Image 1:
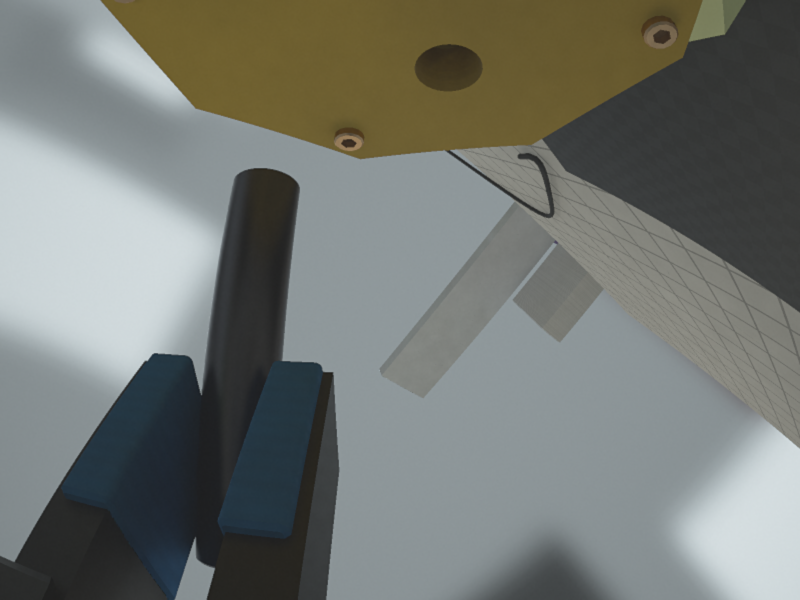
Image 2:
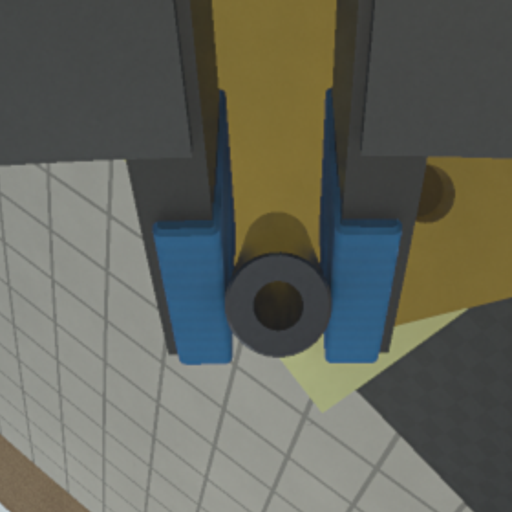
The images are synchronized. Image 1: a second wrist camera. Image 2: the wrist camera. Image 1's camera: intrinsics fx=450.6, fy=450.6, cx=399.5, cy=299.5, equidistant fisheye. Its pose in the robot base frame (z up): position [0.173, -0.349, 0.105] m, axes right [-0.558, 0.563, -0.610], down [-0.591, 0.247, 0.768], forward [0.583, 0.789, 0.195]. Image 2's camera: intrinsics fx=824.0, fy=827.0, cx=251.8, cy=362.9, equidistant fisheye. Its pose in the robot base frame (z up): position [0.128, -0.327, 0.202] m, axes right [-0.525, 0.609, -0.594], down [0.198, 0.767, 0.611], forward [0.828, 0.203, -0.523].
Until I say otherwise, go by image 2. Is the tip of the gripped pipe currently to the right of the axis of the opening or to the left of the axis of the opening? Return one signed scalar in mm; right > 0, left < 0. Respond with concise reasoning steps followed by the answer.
Tip at (277, 244), opening at (426, 193)
Gap along the axis ≈ 19.9 mm
Pushed straight in, it lands at (277, 229)
Its miss has a component of 149.0 px left
Scale that way ≈ 5.27 px/mm
Offset = 149.0 / 5.27 = 28.3 mm
Answer: -28.3
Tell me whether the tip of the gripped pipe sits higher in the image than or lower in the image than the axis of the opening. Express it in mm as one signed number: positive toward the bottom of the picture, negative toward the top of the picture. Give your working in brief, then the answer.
Tip at (277, 244), opening at (426, 193)
Gap along the axis ≈ 19.9 mm
Pushed straight in, it lands at (277, 229)
Its miss has a component of 38.6 px toward the bottom of the picture
Scale that way ≈ 5.27 px/mm
Offset = 38.6 / 5.27 = 7.3 mm
Answer: 7.3
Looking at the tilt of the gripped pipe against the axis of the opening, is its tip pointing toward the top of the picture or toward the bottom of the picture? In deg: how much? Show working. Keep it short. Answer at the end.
Tip at (277, 244)
50 mm back along its center line: (278, 297)
If it were straight, that would be at (278, 308)
The difference has a component of 11.3 px toward the top of the picture
At about 9.29 px/mm, that's 11.3 / 9.29 = 1.2 mm
Its back end leans asin(1.2 / 50) = 1° that way, so its tip points toward the bottom of the picture
Answer: 1° down
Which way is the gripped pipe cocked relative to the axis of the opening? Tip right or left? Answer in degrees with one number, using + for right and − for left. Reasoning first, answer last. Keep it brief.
Tip at (277, 244)
50 mm back along its center line: (278, 297)
If it were straight, that would be at (278, 308)
The difference has a component of 0.1 px right
At about 9.47 px/mm, that's 0.1 / 9.47 = 0.0 mm
Its back end leans asin(0.0 / 50) = 0° that way
Answer: 0
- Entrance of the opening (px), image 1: (448, 69)
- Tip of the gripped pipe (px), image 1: (266, 187)
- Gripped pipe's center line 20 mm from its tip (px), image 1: (248, 309)
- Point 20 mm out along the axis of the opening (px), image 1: (454, 166)
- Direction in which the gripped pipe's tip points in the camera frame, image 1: [0.01, -0.95, 0.31]
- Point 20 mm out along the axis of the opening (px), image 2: (447, 203)
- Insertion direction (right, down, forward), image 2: [0.03, -0.28, 0.96]
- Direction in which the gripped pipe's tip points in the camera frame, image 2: [0.03, -0.25, 0.97]
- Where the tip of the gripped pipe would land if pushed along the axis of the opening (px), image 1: (284, 93)
